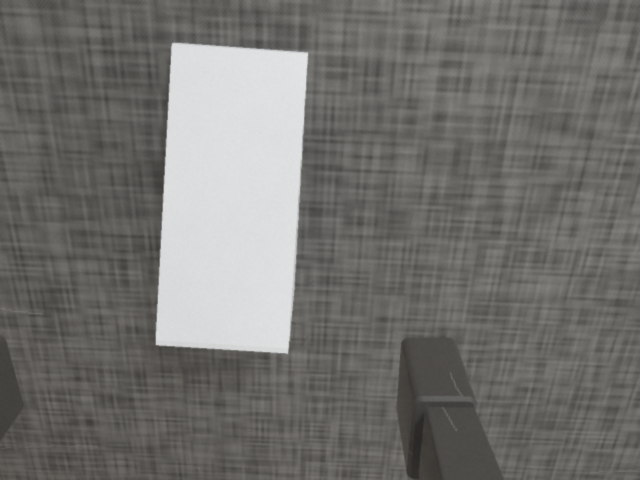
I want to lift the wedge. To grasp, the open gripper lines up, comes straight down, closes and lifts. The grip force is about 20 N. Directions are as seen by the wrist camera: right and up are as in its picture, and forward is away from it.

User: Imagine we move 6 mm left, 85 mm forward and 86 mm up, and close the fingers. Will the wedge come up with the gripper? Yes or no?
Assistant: No

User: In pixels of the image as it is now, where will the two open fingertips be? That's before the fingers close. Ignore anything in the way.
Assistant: [140, 35] and [342, 35]

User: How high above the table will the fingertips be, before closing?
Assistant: 10 mm

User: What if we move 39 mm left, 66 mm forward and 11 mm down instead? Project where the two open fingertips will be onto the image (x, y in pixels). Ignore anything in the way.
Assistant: [2, 356] and [226, 357]
